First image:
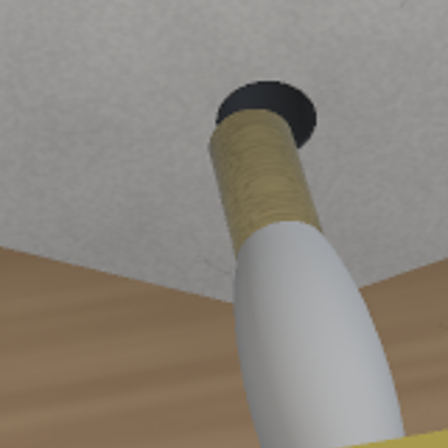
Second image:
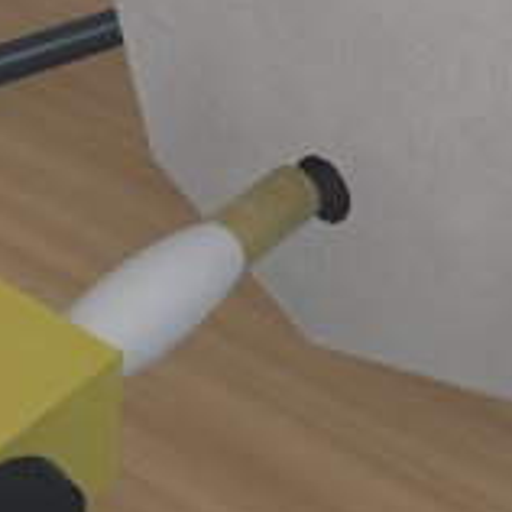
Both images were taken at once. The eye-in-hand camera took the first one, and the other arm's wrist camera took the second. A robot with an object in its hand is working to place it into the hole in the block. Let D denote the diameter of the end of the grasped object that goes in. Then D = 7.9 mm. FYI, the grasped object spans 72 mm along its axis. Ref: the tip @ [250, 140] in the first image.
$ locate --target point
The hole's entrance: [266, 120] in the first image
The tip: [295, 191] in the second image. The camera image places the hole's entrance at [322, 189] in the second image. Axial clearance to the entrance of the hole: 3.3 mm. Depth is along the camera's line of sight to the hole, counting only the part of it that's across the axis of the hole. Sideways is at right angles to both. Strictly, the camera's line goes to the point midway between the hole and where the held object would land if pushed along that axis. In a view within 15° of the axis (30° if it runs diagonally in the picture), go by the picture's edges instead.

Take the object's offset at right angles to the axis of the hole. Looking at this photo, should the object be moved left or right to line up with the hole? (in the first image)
It should be moved right.
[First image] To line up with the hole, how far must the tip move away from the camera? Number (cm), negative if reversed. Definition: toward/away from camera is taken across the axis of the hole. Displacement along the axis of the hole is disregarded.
0.04
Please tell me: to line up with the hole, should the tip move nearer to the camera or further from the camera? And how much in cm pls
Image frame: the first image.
further, 0.04 cm
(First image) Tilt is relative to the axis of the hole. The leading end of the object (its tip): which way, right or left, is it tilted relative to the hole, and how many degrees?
Left, 8°
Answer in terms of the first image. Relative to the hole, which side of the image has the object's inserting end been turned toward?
Left
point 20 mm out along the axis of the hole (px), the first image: [277, 267]
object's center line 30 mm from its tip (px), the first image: [314, 371]
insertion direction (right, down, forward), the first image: [-0.09, -0.62, 0.78]
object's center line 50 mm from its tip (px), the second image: [30, 394]
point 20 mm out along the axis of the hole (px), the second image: [212, 255]
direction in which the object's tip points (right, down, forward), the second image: [0.65, -0.43, 0.63]
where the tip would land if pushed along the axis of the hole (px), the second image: [312, 181]
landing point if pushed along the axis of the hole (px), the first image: [248, 118]
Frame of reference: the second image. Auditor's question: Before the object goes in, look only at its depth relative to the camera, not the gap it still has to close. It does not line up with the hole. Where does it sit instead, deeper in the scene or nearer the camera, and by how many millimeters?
Deeper in the scene, 0.8 mm
